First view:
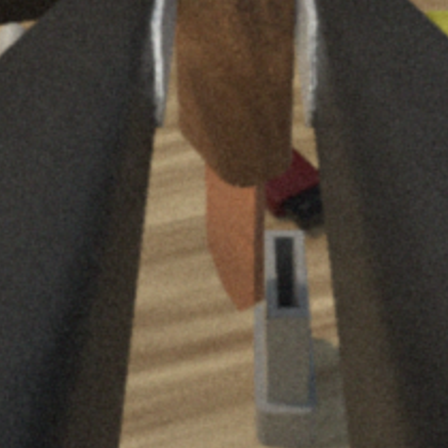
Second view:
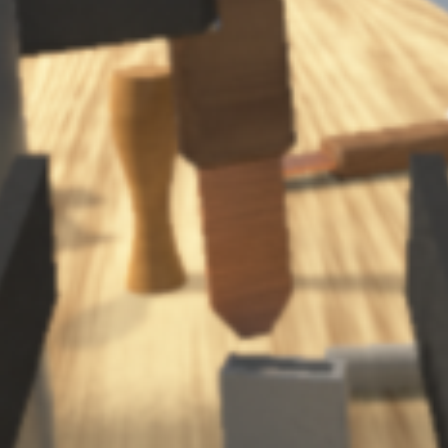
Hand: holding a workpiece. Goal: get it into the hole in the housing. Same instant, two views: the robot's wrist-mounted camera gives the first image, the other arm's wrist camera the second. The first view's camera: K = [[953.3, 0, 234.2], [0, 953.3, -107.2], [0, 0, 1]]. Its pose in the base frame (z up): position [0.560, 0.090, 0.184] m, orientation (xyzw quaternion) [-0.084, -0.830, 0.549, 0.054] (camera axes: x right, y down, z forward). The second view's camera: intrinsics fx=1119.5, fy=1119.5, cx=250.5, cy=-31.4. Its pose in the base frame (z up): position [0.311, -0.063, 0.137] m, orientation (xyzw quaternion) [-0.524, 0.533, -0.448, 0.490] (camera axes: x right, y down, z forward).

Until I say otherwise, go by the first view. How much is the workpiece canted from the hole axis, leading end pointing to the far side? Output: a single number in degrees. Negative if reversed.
2
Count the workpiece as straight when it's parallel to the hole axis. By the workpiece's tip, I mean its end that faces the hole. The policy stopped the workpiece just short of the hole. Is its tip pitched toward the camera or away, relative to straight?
Its tip is pitched away from the camera.
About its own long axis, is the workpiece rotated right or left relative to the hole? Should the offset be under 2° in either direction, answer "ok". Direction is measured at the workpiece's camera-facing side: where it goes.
right
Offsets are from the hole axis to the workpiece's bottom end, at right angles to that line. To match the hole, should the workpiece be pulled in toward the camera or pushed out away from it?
Pushed out
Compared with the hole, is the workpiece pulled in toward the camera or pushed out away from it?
Pulled in
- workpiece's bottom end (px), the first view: [234, 300]
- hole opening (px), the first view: [286, 270]
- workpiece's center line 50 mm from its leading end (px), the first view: [233, 97]
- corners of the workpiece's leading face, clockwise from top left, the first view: [224, 290], [228, 288], [245, 309], [240, 312]
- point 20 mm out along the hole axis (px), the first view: [287, 194]
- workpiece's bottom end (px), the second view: [255, 336]
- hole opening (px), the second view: [282, 364]
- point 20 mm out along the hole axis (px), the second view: [277, 266]
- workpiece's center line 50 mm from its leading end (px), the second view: [233, 99]
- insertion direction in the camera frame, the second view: [0.05, 0.99, 0.12]
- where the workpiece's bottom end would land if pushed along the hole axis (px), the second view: [255, 338]
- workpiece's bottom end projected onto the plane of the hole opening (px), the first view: [234, 301]
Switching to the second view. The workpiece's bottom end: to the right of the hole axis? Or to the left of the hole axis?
left
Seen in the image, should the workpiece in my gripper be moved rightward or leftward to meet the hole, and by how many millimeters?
Rightward, 5 mm
